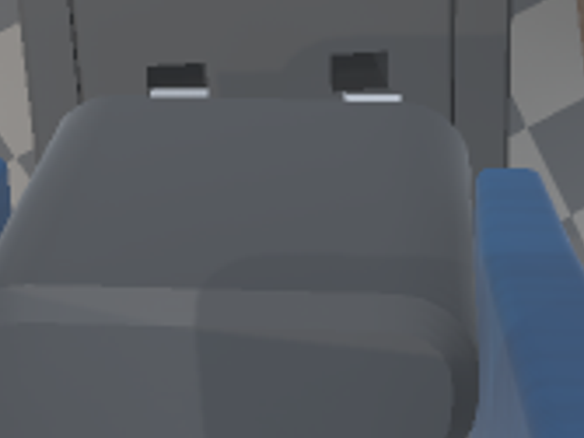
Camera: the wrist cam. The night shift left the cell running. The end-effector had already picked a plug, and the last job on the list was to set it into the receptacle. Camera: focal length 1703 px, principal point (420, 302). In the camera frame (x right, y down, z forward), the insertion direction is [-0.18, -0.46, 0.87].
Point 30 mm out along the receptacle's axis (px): (298, 175)
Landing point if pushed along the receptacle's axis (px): (268, 76)
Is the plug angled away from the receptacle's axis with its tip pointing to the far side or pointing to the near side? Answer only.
Far side
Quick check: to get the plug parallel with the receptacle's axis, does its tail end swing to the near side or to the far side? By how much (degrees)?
Far side, 3 deg
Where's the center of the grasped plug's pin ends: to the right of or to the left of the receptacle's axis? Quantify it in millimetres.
Left, 0.1 mm
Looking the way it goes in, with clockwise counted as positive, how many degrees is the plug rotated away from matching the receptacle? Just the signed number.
+2
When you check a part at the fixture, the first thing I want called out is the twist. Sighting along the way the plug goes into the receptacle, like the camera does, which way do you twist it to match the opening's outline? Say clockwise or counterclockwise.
counterclockwise
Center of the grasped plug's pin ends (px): (276, 106)
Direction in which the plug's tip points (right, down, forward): [0.01, -0.46, 0.89]
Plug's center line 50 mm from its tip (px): (231, 306)
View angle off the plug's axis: 21 deg
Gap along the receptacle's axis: 10.1 mm
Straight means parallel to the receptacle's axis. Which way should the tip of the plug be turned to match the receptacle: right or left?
Left
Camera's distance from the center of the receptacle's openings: 20.8 cm
